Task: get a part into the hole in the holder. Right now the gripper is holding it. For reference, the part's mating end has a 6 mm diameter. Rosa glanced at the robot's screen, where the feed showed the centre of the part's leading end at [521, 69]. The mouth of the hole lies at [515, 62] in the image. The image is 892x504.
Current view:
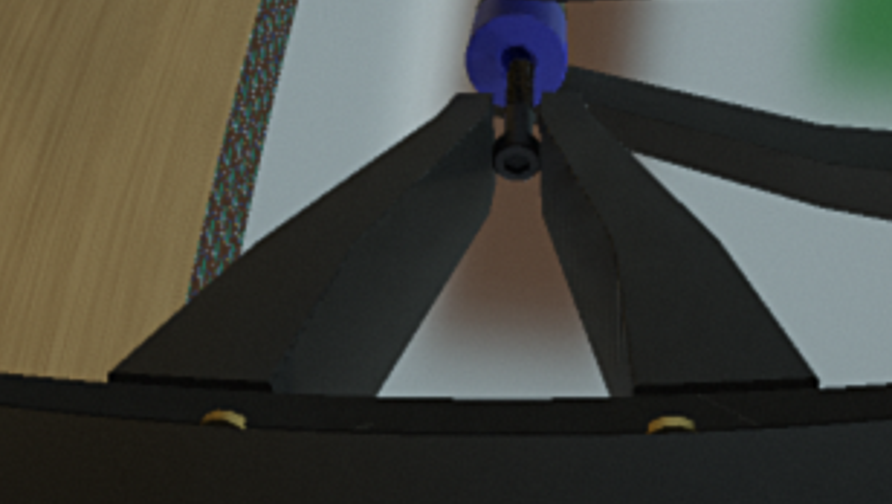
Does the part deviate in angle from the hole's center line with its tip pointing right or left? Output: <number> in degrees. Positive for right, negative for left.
-2
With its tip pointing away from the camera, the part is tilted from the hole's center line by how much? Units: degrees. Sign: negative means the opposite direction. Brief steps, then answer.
Tip at [521, 69]
30 mm back along its center line: [517, 154]
If it were straight, that would be at [515, 130]
The difference has a component of 24.7 px farther from the camera
At about 4.82 px/mm, that's 24.7 / 4.82 = 5.1 mm
Its back end leans asin(5.1 / 30) = 10° that way, so its tip points closer to the camera
Answer: -10
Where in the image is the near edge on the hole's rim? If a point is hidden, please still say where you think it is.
[517, 47]
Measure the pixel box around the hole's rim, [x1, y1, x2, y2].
[499, 47, 531, 77]
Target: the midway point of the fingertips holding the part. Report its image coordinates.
[518, 138]
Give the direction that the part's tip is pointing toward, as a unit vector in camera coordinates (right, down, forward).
[-0.01, -0.56, 0.83]
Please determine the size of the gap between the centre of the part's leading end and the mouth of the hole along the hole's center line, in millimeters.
2.4 mm
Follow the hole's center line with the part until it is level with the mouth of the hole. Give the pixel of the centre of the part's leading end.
[521, 65]
